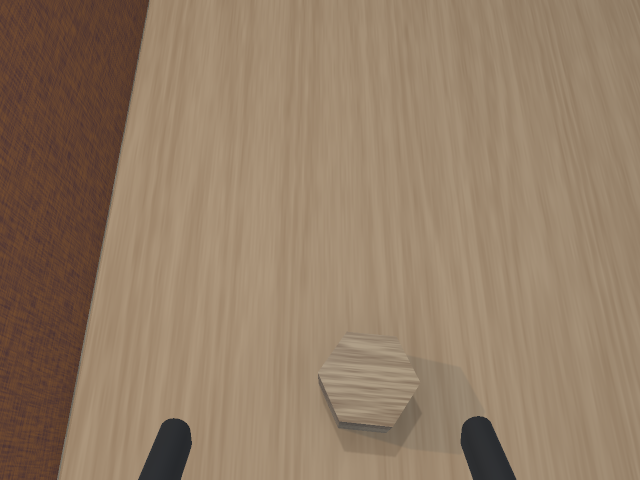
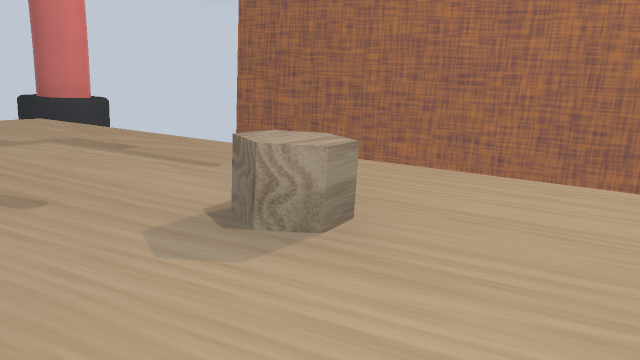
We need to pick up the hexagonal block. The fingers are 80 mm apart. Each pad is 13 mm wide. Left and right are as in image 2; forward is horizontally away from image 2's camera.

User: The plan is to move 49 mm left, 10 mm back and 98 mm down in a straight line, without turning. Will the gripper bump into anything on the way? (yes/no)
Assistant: no
